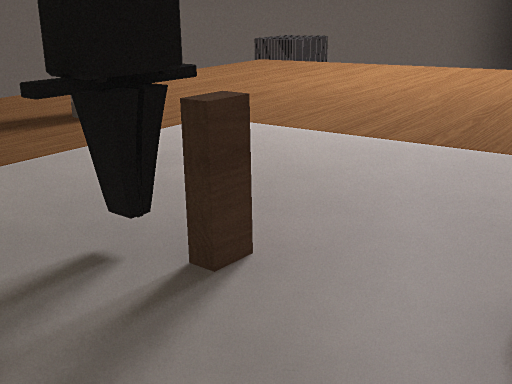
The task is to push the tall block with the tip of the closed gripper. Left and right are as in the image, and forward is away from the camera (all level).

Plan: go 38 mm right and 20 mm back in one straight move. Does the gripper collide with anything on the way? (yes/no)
yes
